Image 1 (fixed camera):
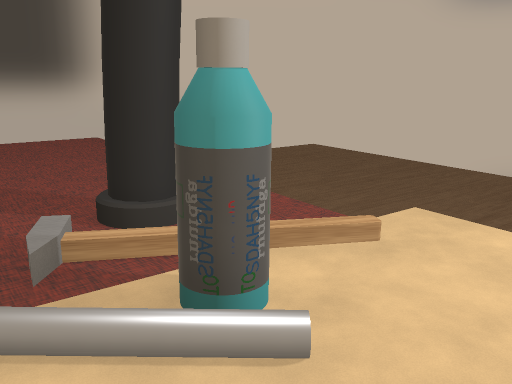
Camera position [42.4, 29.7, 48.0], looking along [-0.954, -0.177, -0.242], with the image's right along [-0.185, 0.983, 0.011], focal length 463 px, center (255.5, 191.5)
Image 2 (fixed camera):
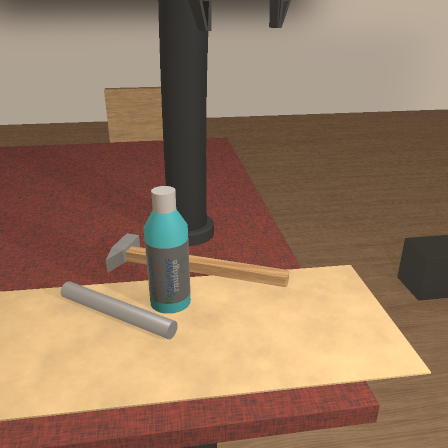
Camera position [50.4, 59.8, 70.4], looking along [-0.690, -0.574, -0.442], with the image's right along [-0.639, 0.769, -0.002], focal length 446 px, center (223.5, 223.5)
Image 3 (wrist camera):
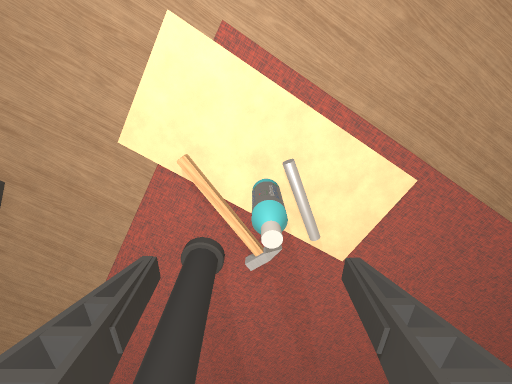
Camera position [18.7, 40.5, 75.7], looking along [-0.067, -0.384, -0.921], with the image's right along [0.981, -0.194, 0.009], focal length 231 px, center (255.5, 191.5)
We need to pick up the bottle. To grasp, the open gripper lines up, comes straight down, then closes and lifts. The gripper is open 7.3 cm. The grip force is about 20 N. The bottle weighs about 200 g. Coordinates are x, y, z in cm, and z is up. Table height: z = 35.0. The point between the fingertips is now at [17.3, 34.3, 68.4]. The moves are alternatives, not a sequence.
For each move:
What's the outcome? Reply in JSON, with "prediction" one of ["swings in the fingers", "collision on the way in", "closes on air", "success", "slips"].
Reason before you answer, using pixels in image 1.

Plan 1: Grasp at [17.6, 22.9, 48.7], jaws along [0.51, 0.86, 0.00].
Open fingertips: [174, 63] and [270, 61]
Their height above the table: 13.7 cm
Way in: clear.
The fingers overlap it by 2.1 cm from their tips.
Width at the pads: 2.7 cm
Once gripped, the pads press on it head-on.
Weight: about 200 g
Center of mass: [223, 190], 0.1 cm horizontally from the middle of where it's gripped
The pads can hold that.
Answer: {"prediction": "success"}

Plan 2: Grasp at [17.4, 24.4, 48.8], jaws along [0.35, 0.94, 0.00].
Open fingertips: [191, 62] and [307, 61]
Their height above the table: 13.8 cm
Way in: clear.
The fingers overlap it by 2.0 cm from their tips.
Width at the pads: 2.8 cm
Once gripped, the pads press on it about 5° from head-on.
Weight: about 200 g
Center of mass: [223, 190], 0.6 cm horizontally from the middle of where it's gripped
The pads can hold that.
Answer: {"prediction": "success"}

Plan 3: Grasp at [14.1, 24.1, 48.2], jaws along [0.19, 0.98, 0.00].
Open fingertips: [198, 72] and [310, 73]
Their height above the table: 13.2 cm
Way in: clear.
Between the pads: nothing. They close 1.7 cm to the side of it.
Answer: {"prediction": "closes on air"}

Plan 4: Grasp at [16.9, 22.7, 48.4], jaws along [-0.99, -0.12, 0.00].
Open fingertips: [206, 68] and [225, 70]
Their height above the table: 13.4 cm
Way in: clear.
The fingers overlap it by 2.5 cm from their tips.
Width at the pads: 2.9 cm
Once gripped, the pads press on it head-on.
Weight: about 200 g
Center of mass: [223, 190], 0.4 cm horizontally from the middle of where it's gripped
The pads can hold that.
Answer: {"prediction": "success"}

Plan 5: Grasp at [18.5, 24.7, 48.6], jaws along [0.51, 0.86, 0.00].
Open fingertips: [197, 64] and [304, 63]
Their height above the table: 13.6 cm
Way in: clear.
The fingers overlap it by 2.2 cm from their tips.
Width at the pads: 2.9 cm
Once gripped, the pads press on it head-on.
Weight: about 200 g
Center of mass: [223, 190], 0.0 cm horizontally from the middle of where it's gripped
The pads can hold that.
Answer: {"prediction": "success"}
